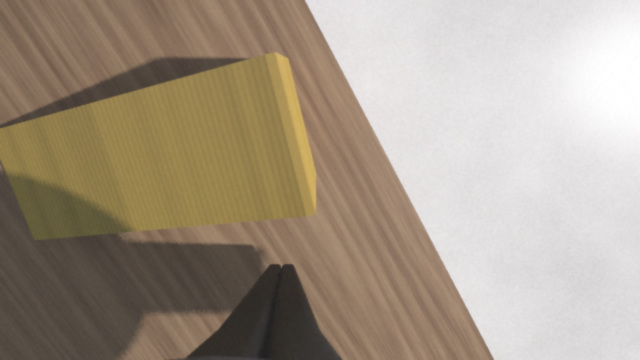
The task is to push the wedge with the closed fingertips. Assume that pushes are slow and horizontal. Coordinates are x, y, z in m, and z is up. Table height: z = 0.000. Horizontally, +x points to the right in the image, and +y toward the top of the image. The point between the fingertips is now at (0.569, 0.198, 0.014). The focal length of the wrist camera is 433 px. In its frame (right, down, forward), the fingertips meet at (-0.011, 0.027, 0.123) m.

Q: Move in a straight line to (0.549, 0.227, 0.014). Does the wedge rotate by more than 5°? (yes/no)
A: no

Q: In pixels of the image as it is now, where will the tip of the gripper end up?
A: (205, 177)

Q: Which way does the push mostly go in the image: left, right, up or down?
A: up
